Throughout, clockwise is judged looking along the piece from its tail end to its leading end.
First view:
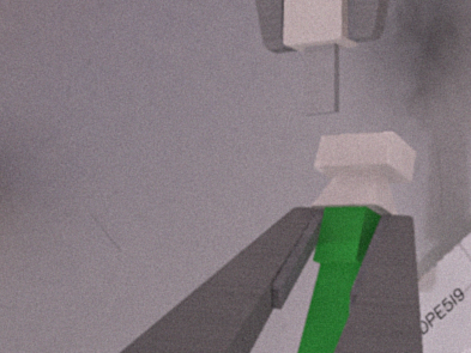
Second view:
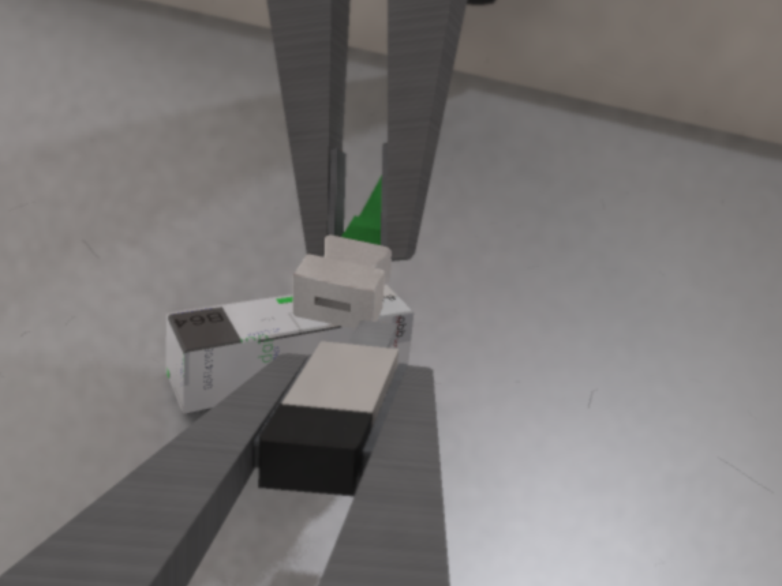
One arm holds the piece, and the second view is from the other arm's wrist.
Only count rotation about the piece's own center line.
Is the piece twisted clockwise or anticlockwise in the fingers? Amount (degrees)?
anticlockwise, 21°
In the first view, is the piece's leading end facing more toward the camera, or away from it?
away
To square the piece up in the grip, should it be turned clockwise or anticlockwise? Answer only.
clockwise
